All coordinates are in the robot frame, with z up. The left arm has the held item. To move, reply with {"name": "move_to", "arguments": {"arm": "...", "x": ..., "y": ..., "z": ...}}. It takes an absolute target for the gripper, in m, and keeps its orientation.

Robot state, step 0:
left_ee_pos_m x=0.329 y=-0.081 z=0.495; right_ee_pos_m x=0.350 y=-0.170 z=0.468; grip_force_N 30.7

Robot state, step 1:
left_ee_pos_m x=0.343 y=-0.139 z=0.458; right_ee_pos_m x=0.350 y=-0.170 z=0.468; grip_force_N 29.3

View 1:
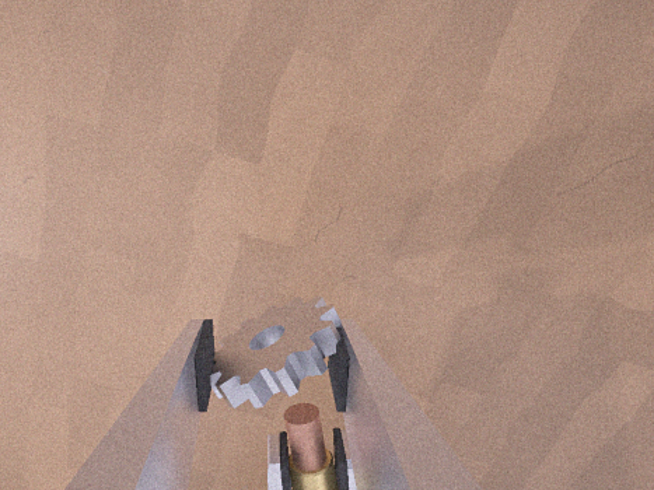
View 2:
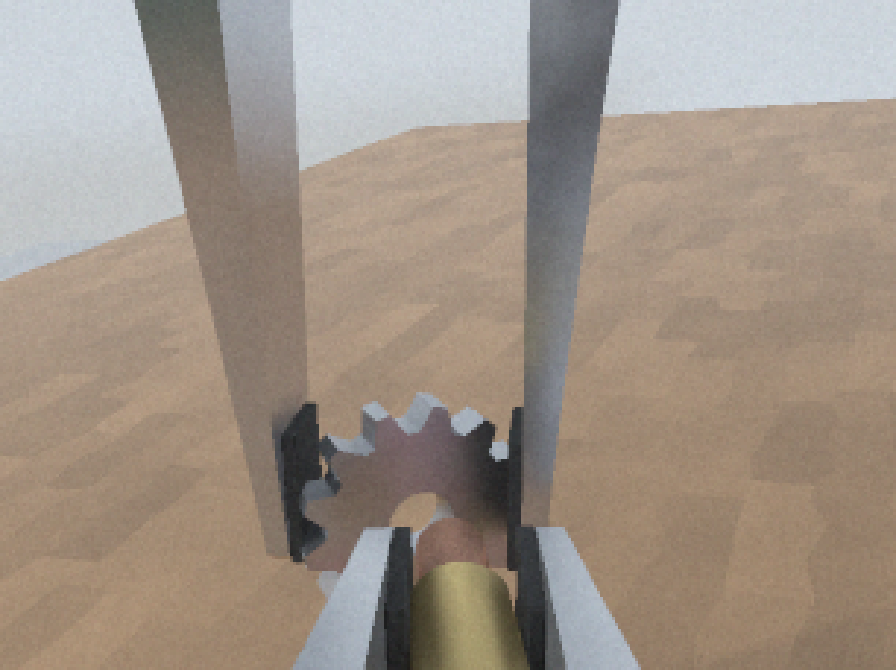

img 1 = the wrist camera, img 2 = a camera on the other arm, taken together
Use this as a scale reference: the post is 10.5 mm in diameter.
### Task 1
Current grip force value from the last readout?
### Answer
29.3 N
